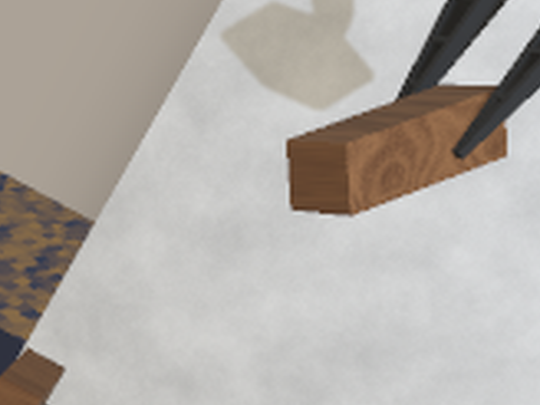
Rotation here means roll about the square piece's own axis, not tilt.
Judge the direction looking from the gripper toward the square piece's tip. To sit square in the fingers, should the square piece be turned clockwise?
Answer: No

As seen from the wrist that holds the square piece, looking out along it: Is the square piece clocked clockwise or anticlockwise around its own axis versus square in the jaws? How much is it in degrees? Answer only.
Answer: Clockwise, 8 degrees

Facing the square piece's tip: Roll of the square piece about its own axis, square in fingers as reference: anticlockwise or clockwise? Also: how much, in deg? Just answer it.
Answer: Anticlockwise, 8 degrees
